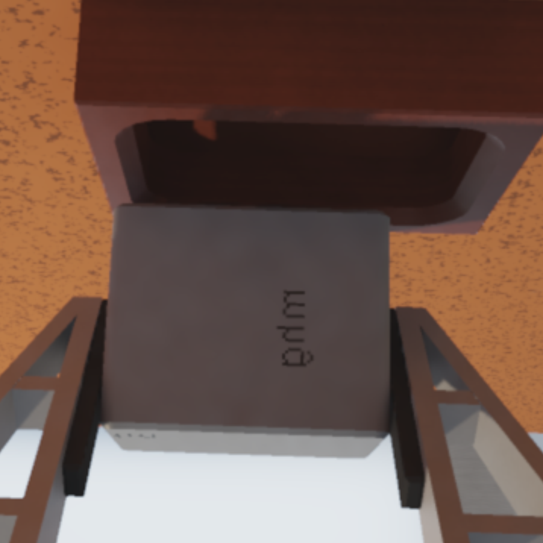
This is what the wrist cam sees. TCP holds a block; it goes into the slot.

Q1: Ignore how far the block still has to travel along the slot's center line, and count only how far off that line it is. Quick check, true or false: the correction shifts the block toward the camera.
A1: True
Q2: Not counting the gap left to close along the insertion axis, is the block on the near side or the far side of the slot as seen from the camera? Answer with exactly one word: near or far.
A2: far
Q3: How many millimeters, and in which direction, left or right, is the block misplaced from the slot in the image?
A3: 6.7 mm, left
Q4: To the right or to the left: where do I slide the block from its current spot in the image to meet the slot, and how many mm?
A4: To the right, 6.7 mm
